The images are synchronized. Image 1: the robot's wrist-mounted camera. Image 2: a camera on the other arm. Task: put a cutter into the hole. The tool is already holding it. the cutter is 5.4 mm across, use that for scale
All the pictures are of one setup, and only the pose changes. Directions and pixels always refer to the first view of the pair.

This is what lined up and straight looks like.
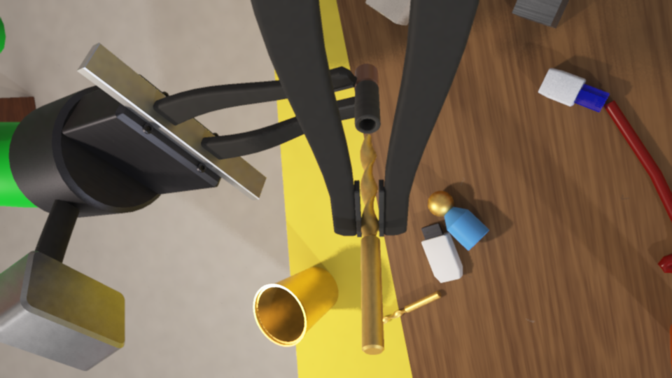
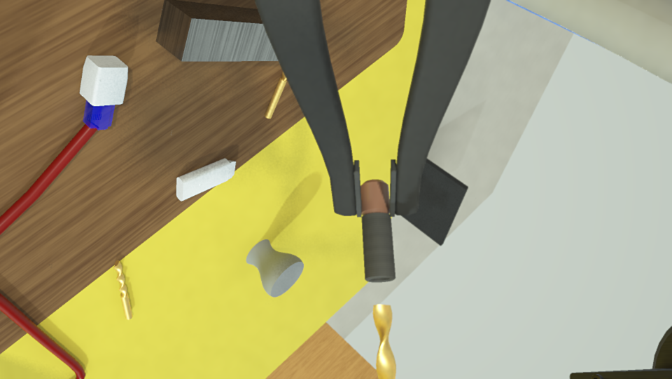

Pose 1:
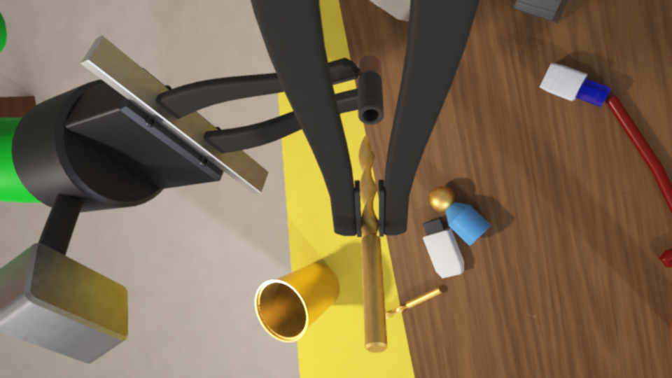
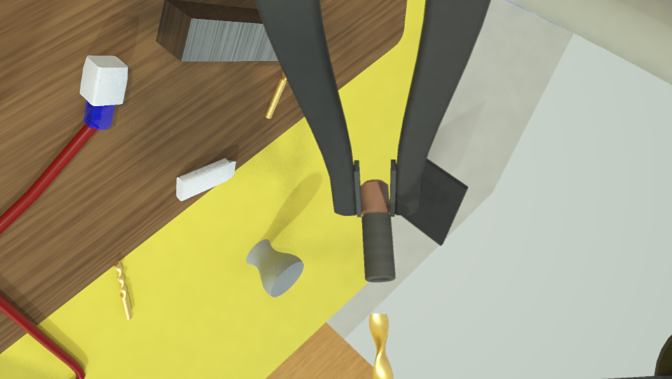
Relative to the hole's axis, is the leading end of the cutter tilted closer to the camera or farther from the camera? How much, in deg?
farther, 2 degrees

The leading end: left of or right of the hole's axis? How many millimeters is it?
left, 1.9 mm

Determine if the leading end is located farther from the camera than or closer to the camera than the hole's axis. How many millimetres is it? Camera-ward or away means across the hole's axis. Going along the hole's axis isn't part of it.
farther, 2.5 mm

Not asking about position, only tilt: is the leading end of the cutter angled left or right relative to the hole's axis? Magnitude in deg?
left, 1 degree
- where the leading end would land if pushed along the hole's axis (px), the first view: [365, 121]

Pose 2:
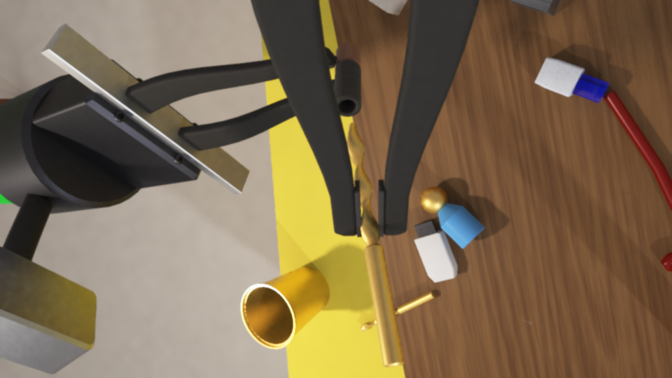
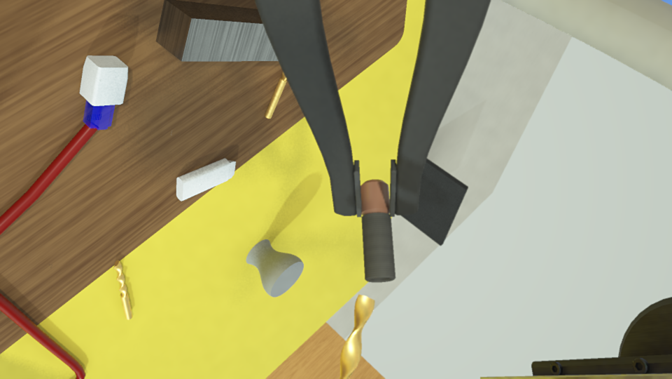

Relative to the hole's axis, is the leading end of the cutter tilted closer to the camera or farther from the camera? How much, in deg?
closer, 17 degrees

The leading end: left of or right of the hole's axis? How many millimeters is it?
right, 1.7 mm

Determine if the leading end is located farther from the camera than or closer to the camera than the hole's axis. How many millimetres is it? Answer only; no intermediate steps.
farther, 3.8 mm

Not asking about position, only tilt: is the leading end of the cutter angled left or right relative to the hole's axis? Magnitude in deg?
left, 9 degrees
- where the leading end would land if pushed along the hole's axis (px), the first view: [352, 116]

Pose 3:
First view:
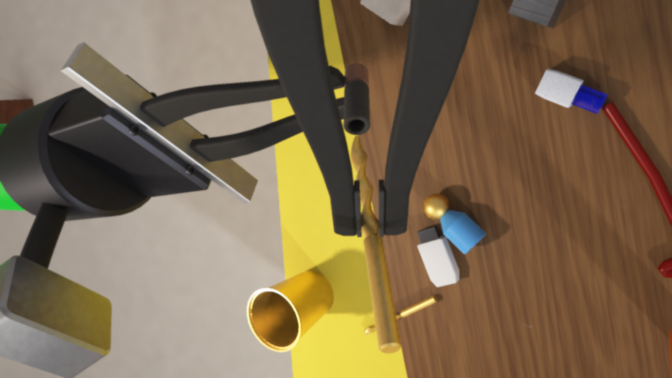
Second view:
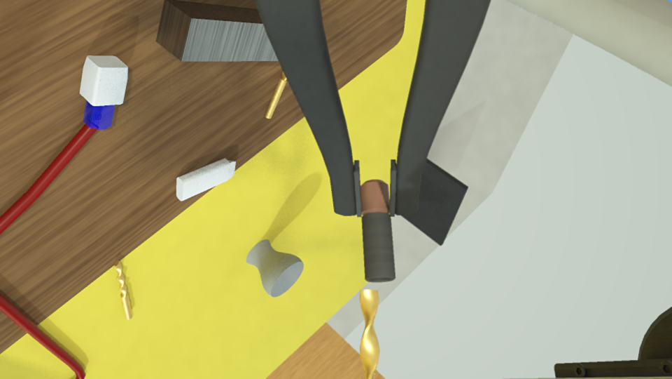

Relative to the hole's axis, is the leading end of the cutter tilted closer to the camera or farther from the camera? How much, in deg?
0 degrees

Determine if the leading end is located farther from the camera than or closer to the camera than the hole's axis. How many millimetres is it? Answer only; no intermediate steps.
farther, 3.9 mm

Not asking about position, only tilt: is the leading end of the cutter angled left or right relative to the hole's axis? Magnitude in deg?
left, 6 degrees
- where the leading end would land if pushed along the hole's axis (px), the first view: [356, 135]
